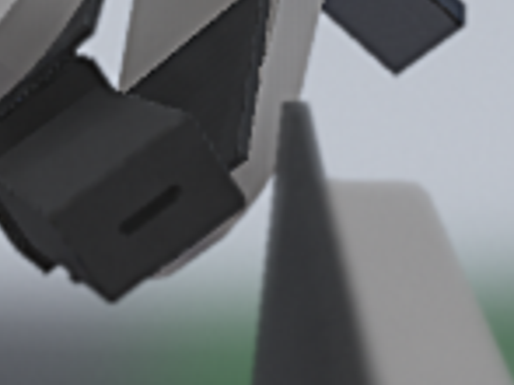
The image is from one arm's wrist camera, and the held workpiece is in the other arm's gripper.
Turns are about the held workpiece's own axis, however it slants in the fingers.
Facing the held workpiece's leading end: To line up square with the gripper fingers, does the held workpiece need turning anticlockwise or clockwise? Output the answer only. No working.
Anticlockwise
